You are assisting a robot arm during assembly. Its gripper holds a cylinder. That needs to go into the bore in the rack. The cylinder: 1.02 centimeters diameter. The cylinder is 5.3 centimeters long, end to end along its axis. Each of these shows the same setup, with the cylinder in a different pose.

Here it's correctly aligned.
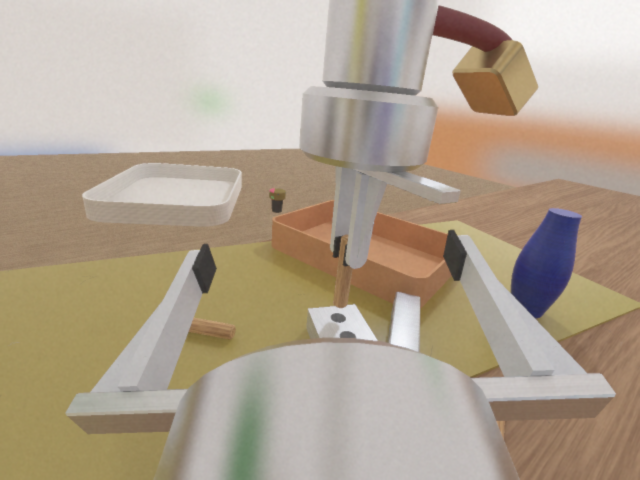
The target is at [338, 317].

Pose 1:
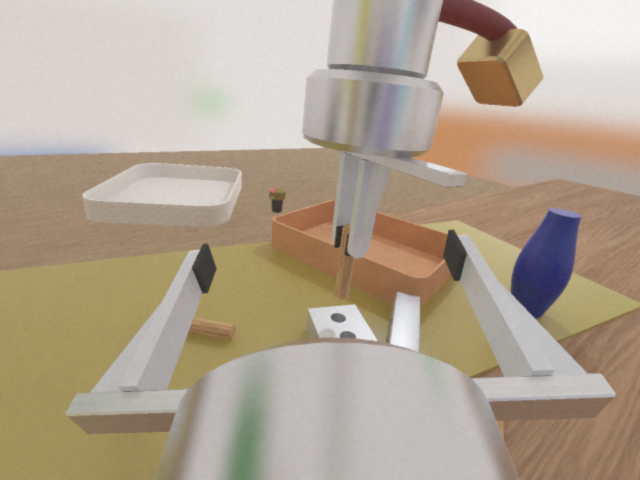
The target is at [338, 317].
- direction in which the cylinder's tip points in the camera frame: [-0.09, 0.91, 0.40]

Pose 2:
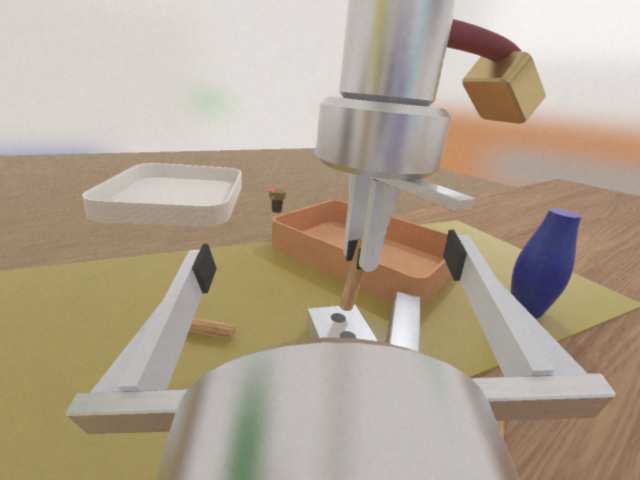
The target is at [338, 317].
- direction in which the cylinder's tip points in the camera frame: [-0.24, 0.92, 0.31]

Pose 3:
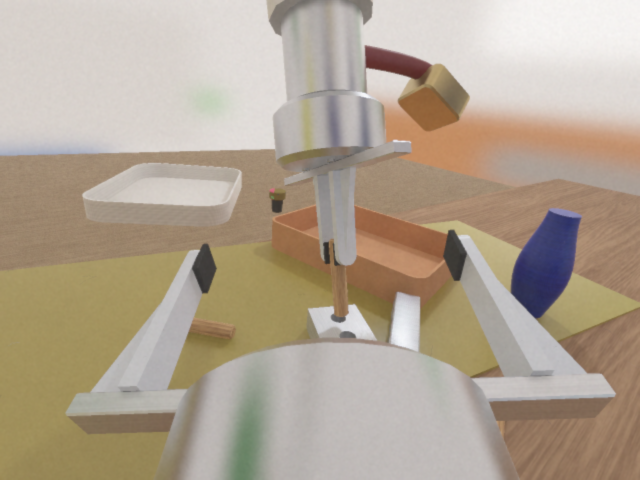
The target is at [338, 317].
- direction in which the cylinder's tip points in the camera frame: [0.07, 1.00, 0.06]

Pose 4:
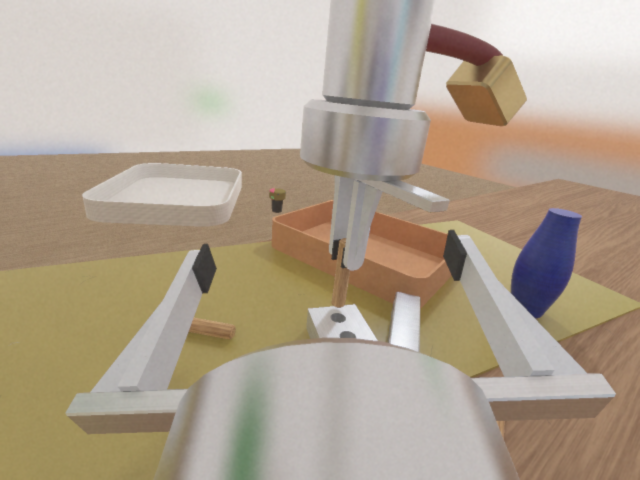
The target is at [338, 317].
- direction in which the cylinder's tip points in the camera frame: [-0.10, 0.91, 0.40]

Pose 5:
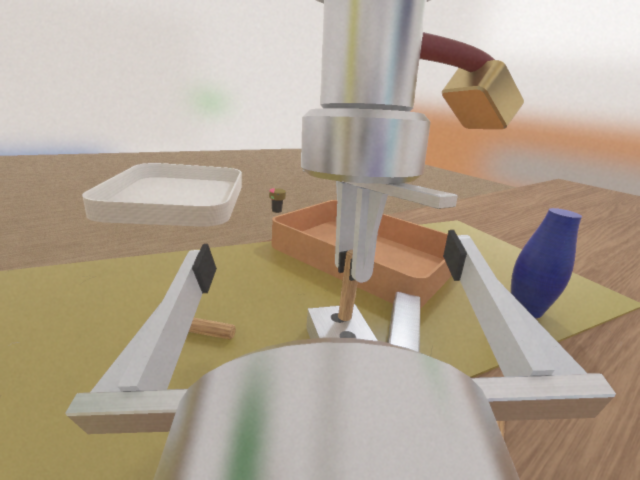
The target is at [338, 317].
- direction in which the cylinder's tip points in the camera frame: [-0.09, 0.91, 0.40]

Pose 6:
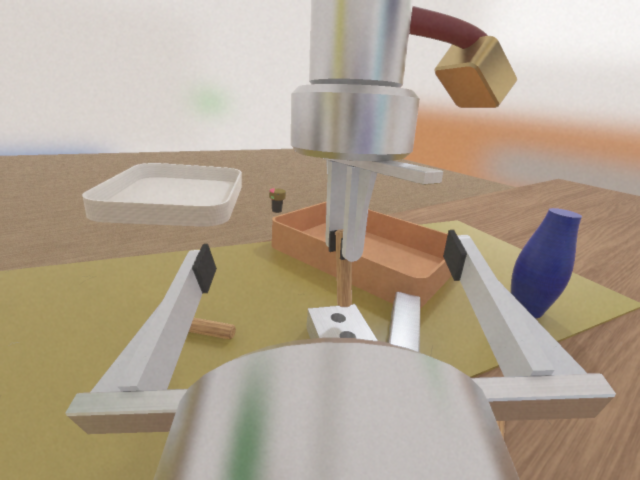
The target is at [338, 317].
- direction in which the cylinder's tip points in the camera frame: [0.03, 0.99, 0.16]

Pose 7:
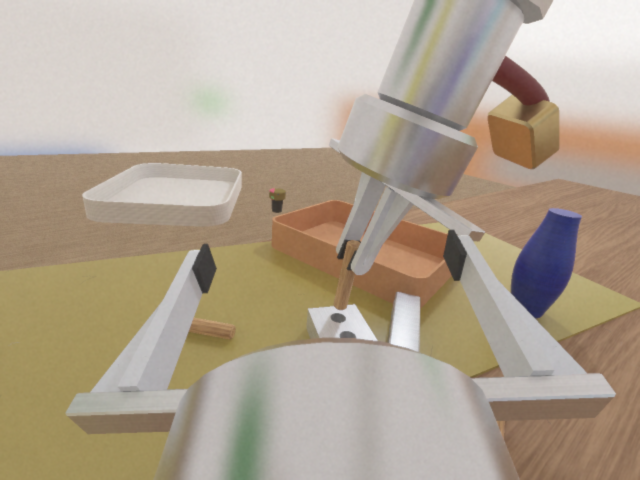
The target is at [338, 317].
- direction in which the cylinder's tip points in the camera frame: [-0.17, 0.89, 0.42]
